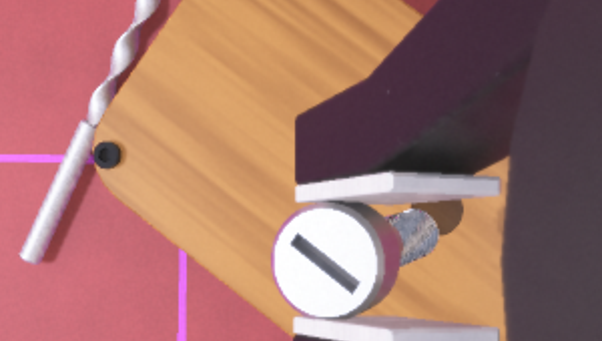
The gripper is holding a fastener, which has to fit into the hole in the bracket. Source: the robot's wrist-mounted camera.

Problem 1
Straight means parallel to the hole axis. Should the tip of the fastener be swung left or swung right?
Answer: It should be swung left.
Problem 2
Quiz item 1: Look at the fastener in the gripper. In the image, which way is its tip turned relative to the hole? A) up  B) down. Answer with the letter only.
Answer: A
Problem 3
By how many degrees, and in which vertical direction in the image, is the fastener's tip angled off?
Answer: 3° up
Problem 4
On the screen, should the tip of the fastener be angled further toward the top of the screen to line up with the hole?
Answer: No
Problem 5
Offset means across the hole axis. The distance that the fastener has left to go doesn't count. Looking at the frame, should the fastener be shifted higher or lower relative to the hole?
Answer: Higher
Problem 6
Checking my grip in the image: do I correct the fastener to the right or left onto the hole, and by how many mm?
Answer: Right, 1.1 mm
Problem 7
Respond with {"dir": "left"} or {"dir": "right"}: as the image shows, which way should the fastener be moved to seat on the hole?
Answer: {"dir": "right"}
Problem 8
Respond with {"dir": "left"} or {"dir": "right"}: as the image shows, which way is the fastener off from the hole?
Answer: {"dir": "left"}
